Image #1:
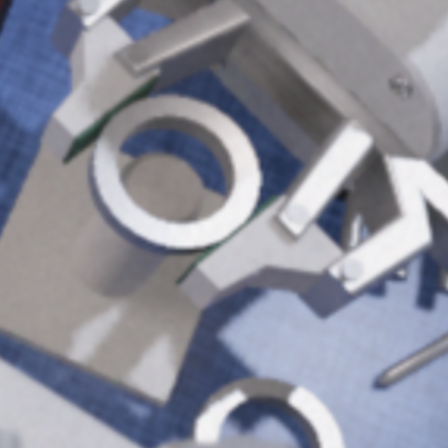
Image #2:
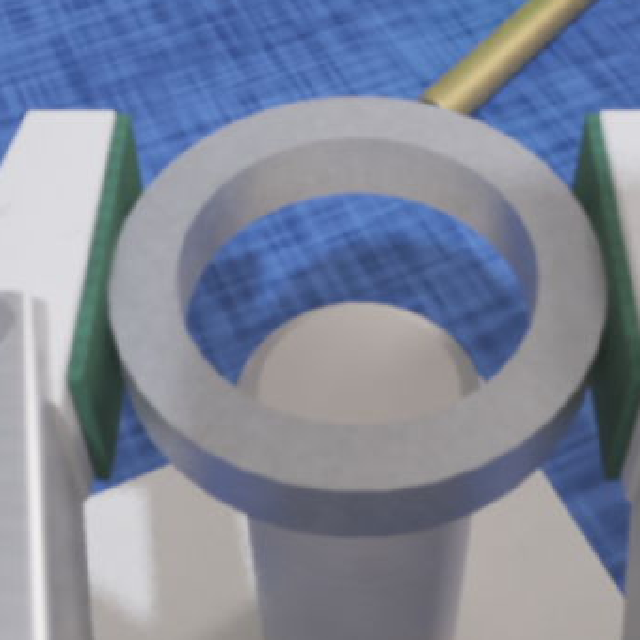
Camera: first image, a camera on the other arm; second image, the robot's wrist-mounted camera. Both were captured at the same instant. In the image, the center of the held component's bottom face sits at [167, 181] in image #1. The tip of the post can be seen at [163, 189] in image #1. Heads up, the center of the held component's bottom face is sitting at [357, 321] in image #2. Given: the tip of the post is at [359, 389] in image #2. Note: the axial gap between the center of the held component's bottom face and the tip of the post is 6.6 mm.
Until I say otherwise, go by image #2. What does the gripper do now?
It's lined up and straight, so guide it straight on.
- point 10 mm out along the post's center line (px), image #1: [177, 170]
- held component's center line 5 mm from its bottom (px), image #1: [174, 172]
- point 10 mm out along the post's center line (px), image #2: [359, 309]
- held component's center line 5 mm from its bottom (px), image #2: [357, 278]
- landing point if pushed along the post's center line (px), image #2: [357, 372]
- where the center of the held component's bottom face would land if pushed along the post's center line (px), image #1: [158, 194]
